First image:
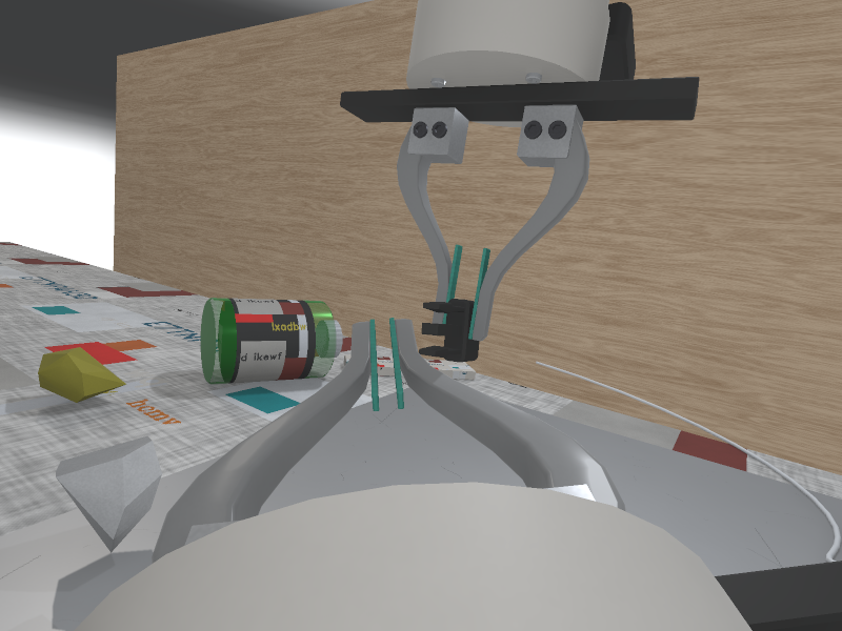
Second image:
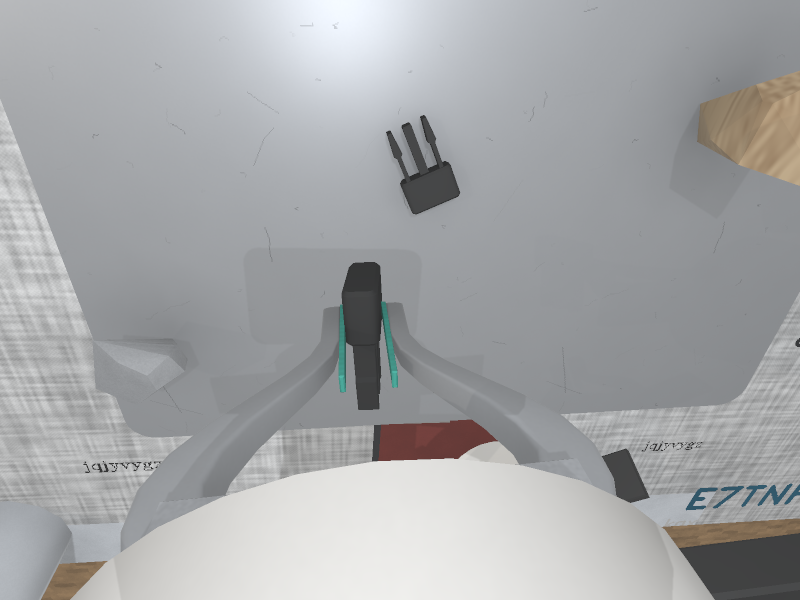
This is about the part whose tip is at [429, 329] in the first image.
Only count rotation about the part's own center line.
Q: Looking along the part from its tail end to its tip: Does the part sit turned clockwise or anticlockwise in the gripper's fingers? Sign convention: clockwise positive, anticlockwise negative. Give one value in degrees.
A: 6
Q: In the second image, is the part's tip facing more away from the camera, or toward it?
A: Away
